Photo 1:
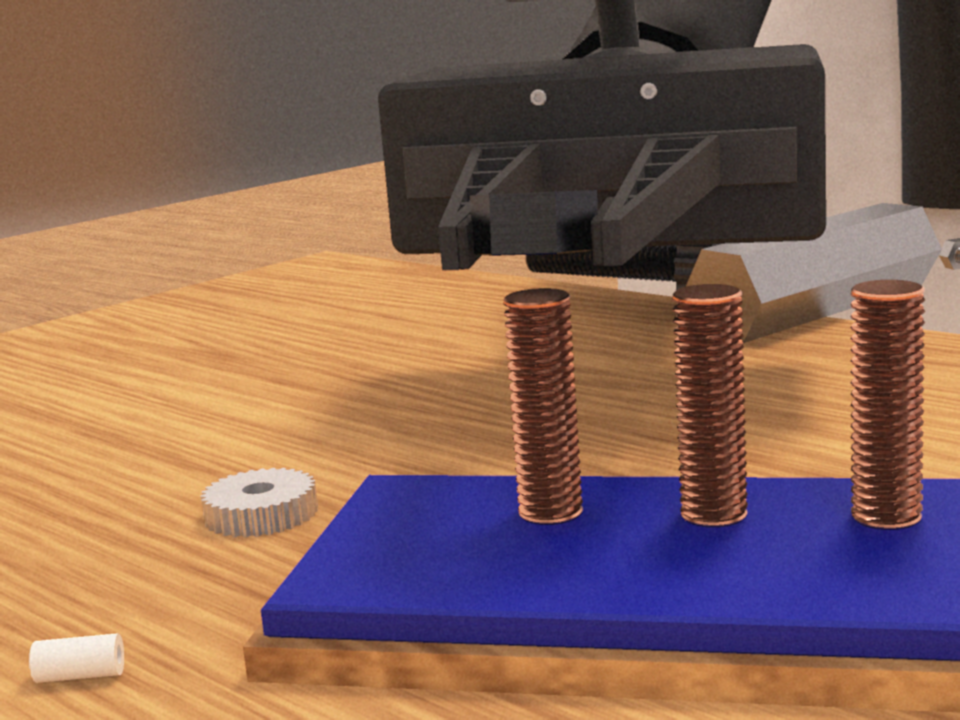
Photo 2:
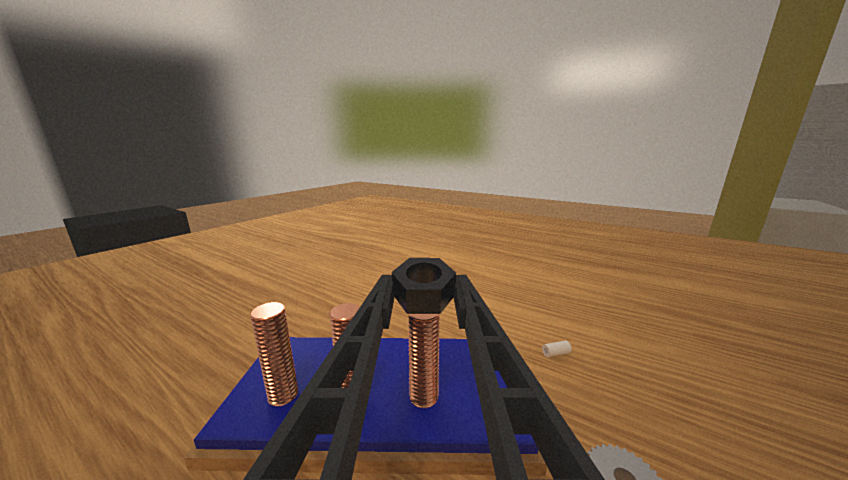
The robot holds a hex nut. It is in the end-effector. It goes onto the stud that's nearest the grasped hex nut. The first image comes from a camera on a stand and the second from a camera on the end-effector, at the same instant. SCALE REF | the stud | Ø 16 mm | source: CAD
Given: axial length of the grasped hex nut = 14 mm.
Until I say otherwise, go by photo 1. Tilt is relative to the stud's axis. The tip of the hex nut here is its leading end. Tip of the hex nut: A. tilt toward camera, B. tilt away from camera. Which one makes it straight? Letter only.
B
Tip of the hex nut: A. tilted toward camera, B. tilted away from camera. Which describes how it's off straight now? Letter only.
A
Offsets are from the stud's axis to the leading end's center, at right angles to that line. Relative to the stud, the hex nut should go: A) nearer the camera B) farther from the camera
A
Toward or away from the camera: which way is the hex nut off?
Away from the camera
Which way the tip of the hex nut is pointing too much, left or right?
It points too much to the left.
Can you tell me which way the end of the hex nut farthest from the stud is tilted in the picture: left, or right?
Right
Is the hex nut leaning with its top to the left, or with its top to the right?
Top to the right
